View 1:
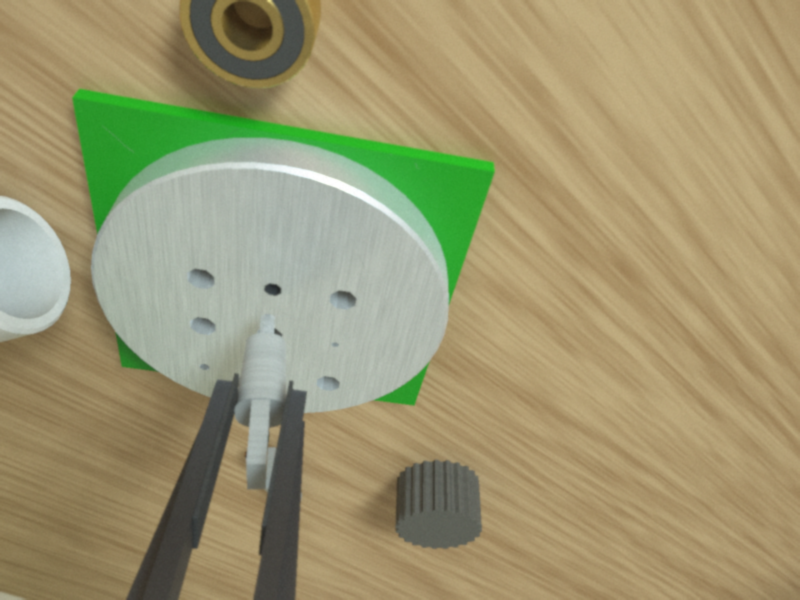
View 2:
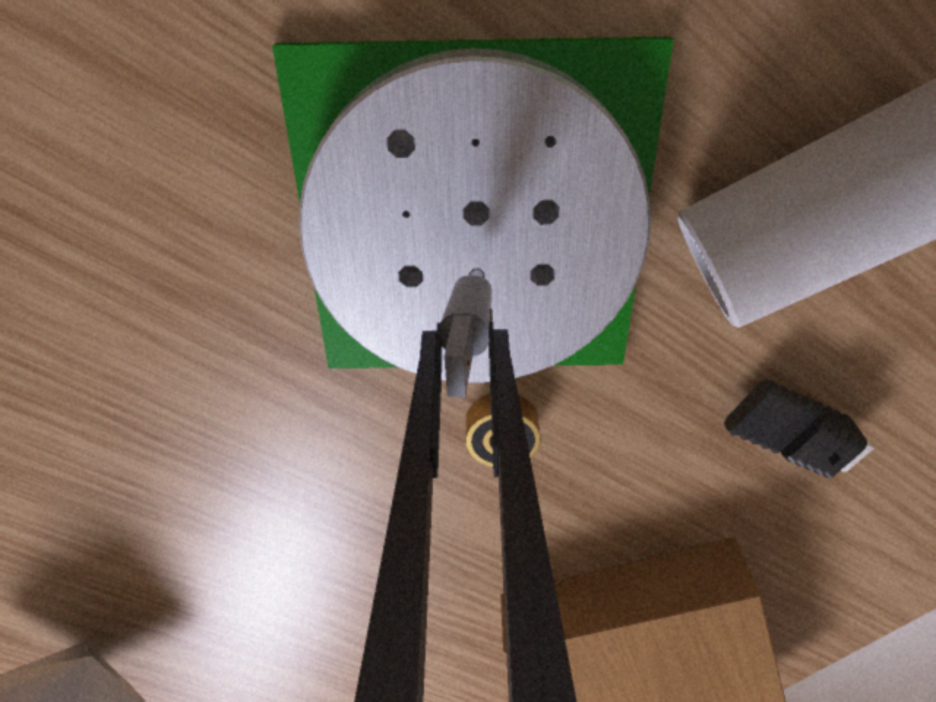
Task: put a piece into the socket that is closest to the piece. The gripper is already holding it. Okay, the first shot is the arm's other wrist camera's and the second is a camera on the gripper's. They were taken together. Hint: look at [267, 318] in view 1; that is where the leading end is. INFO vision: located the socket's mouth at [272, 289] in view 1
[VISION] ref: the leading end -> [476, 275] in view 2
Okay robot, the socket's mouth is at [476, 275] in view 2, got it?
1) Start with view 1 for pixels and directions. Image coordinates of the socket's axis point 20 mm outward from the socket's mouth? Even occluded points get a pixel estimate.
[258, 350]

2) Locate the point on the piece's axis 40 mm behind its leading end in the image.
[257, 462]

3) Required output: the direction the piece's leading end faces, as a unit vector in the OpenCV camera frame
[-0.09, -0.72, 0.69]

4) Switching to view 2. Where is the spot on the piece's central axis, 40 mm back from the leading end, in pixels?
[456, 367]

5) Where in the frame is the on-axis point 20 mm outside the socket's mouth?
[477, 314]

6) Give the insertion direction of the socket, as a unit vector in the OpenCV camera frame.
[0.00, -0.57, 0.82]

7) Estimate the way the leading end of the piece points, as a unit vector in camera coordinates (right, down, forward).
[0.11, -0.57, 0.81]

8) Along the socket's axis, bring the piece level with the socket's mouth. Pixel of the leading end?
[476, 263]

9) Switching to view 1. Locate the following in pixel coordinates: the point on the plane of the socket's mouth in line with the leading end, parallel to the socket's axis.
[272, 299]

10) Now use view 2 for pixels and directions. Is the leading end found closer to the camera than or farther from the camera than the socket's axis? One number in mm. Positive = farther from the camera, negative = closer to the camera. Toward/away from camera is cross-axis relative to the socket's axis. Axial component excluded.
-4

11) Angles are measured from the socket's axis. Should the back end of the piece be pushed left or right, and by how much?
Right, 6.6°

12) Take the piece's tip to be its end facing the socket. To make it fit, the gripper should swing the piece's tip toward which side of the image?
Left

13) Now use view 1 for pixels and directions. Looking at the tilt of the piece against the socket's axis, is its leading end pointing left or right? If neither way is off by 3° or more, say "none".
left

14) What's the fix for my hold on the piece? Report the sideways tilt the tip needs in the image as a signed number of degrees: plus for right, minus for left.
6.6°
